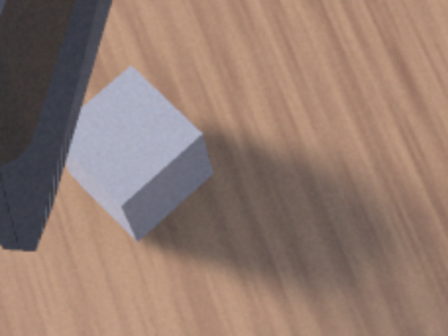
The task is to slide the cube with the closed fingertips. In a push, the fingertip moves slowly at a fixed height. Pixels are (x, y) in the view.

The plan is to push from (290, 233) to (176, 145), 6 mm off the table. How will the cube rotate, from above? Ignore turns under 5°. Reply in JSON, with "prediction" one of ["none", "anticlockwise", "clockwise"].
{"prediction": "anticlockwise"}
